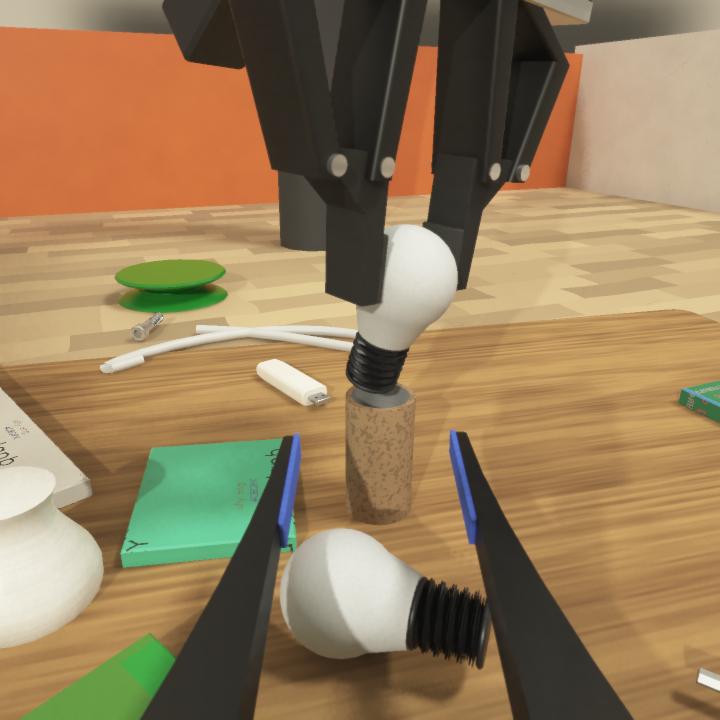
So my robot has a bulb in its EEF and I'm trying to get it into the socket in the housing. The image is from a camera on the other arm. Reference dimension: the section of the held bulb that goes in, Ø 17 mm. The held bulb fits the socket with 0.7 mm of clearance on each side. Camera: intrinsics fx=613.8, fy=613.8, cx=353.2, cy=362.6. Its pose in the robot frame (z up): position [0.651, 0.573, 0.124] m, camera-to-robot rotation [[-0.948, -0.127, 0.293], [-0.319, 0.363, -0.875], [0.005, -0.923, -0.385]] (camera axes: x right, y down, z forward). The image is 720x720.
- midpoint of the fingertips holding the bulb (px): [399, 290]
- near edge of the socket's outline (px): [380, 408]
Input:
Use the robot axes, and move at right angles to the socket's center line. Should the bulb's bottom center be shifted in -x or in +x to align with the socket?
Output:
-x
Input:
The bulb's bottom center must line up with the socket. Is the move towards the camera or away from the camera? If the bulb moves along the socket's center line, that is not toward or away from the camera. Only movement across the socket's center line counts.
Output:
towards
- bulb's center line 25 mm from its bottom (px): [392, 310]
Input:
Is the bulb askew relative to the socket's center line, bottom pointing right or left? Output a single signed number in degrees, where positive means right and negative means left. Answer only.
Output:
-15
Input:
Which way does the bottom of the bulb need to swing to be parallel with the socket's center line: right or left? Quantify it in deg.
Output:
15 degrees right
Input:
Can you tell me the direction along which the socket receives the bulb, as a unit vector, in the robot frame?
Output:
[0.00, 0.00, -1.00]
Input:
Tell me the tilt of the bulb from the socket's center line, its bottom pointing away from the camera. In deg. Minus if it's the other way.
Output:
12
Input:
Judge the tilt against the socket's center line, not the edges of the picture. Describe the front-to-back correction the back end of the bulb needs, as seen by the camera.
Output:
Leaning away from the camera
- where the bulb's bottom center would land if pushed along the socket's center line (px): [370, 391]
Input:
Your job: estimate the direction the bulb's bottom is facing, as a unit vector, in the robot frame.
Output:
[0.30, -0.12, -0.95]
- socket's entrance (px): [380, 395]
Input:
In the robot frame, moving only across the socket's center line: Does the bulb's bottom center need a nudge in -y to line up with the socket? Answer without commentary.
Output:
no
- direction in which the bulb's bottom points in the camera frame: [-0.25, 0.79, 0.56]
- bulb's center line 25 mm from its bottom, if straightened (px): [371, 301]
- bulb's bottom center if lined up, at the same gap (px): [380, 380]
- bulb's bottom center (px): [370, 377]
